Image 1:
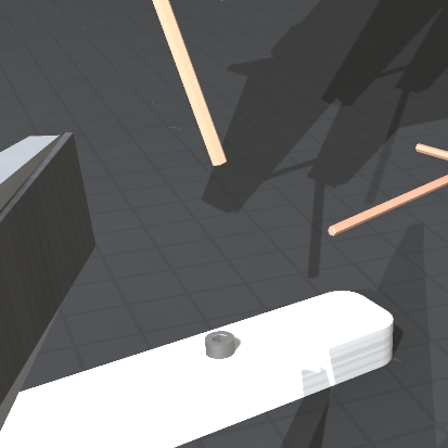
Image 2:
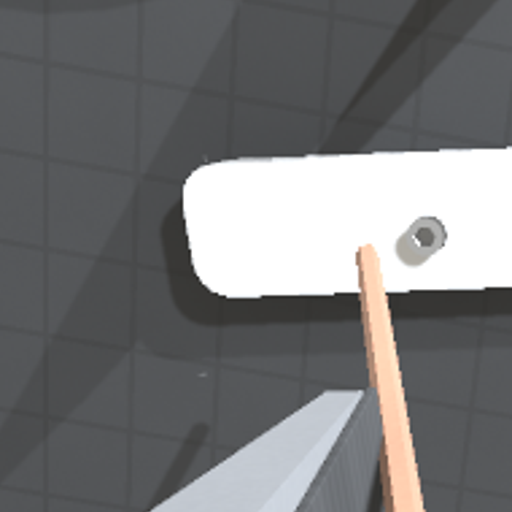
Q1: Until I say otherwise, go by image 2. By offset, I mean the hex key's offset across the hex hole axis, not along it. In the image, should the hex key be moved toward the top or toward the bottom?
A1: Bottom
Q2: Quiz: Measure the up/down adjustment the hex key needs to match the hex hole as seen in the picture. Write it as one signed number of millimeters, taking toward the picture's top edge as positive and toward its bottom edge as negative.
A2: -3.7 mm
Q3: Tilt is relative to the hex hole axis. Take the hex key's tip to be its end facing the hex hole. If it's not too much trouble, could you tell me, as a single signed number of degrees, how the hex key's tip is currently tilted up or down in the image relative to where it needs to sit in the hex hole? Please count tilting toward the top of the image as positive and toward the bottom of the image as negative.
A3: +8°
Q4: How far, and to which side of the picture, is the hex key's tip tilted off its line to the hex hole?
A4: 15° to the left
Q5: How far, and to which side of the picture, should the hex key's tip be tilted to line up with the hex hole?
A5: 15° to the right
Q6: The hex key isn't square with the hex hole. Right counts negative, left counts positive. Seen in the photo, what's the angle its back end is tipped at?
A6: -15°
